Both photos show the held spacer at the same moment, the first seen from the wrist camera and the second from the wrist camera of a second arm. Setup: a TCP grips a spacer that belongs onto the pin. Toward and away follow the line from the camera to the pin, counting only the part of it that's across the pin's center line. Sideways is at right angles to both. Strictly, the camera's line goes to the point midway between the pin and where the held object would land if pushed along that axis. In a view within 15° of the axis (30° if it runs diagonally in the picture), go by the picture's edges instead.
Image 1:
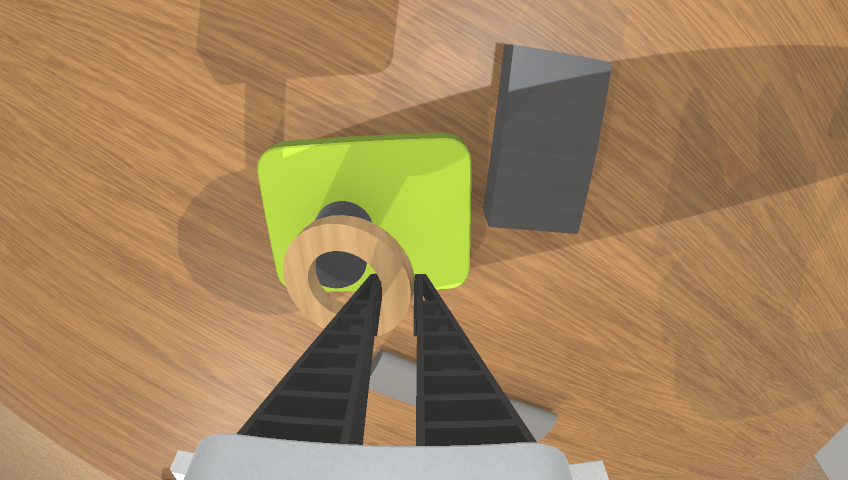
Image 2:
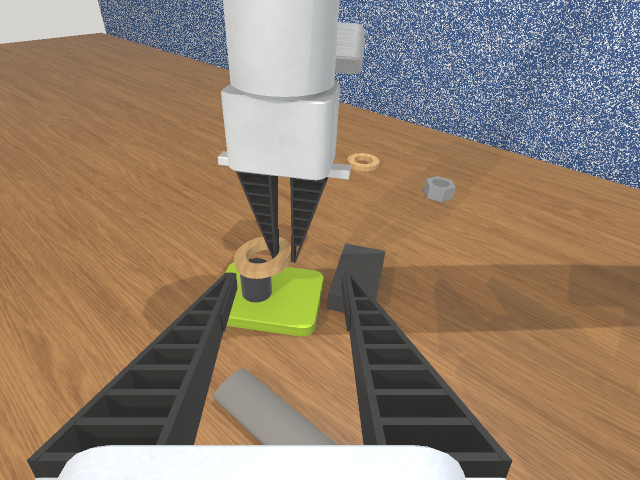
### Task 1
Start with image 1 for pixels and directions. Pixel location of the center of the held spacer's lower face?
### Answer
[350, 274]
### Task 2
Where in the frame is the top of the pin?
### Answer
[332, 259]
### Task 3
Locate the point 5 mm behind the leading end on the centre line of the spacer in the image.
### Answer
[345, 282]
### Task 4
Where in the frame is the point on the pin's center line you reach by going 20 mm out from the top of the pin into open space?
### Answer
[322, 288]
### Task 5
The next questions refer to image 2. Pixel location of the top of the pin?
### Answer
[255, 268]
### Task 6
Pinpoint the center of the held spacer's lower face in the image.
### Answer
[264, 259]
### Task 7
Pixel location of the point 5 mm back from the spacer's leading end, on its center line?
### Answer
[262, 254]
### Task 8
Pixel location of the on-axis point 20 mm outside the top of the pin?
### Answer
[253, 248]
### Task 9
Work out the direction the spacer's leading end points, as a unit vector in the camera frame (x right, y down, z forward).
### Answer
[0.16, 0.80, 0.58]
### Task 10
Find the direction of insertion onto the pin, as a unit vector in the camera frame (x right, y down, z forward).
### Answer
[-0.03, 0.79, 0.61]
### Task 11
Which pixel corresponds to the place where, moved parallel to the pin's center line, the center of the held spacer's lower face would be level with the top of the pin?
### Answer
[264, 269]
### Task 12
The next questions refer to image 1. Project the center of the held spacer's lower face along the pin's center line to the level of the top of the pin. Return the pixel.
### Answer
[354, 260]
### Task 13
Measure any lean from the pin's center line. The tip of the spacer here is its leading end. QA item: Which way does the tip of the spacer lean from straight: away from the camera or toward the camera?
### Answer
The tip leans 5° toward the camera.
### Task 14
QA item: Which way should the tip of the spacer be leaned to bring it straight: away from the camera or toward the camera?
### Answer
The tip should be leaned 5° away from the camera.
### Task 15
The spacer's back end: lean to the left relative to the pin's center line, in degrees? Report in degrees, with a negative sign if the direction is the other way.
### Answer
9
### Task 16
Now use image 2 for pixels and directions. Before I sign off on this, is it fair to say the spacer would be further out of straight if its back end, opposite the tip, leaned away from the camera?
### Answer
Yes
